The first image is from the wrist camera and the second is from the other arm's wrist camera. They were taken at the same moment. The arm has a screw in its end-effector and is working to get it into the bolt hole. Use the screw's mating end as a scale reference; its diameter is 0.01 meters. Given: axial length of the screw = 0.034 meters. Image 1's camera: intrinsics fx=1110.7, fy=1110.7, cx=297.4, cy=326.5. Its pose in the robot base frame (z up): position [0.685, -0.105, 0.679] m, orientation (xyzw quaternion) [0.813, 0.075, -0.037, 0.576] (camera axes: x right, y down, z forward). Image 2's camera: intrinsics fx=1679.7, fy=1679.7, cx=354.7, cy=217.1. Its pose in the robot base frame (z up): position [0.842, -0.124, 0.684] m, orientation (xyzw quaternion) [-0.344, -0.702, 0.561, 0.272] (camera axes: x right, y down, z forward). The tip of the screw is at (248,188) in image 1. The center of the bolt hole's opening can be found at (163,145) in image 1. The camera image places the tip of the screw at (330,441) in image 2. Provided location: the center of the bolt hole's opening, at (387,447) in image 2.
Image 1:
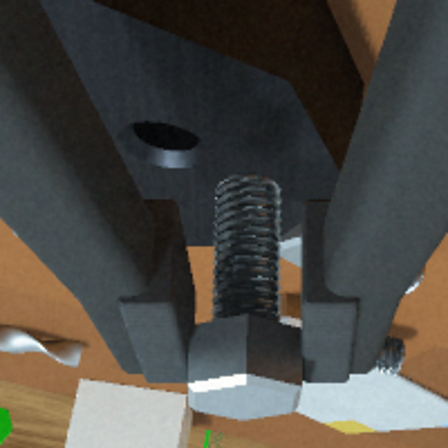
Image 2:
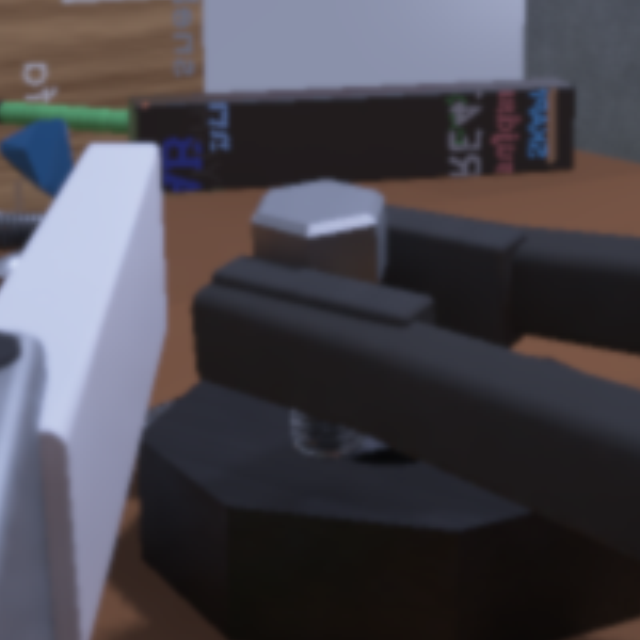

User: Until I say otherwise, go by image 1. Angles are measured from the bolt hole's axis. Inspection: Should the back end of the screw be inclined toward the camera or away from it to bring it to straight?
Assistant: The back end should be inclined 5° away from the camera.
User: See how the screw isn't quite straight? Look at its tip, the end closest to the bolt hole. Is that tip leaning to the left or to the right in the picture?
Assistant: Left
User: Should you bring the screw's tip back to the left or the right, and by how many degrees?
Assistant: The right, 8°
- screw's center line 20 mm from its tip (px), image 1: (246,310)
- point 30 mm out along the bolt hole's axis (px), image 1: (124,328)
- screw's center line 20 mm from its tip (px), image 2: (323,304)
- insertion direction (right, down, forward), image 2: [0.00, 0.98, 0.22]
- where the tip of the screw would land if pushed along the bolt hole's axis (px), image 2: (330,478)
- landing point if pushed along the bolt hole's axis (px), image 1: (253,158)
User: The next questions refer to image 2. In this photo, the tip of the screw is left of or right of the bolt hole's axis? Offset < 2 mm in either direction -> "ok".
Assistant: left
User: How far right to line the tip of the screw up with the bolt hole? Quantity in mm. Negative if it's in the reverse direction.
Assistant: 7.8
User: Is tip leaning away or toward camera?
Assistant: away
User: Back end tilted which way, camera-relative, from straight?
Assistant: Toward the camera.
